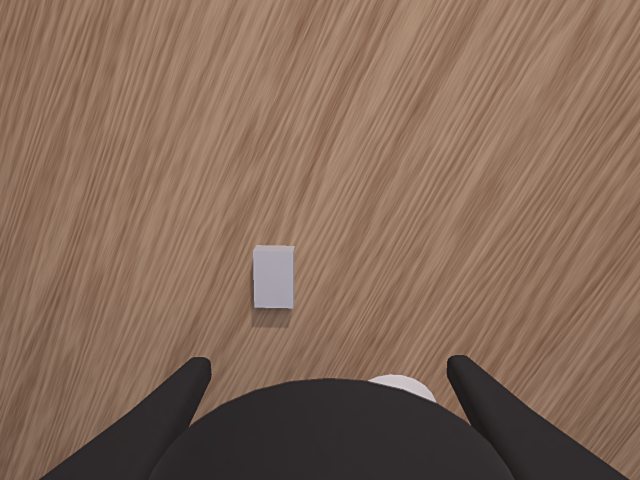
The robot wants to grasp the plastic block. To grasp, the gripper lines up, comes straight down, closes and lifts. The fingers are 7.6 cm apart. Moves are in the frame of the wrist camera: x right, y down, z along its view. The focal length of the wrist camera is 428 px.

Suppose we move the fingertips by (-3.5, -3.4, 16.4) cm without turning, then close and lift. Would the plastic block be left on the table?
No.

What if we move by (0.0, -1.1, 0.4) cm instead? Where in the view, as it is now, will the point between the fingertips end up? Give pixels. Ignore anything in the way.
(328, 330)

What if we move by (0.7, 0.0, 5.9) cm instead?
(340, 329)

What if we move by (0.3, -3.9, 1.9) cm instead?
(335, 246)

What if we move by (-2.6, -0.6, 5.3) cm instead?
(268, 319)

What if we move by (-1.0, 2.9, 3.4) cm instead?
(302, 415)

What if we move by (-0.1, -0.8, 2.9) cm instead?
(323, 324)
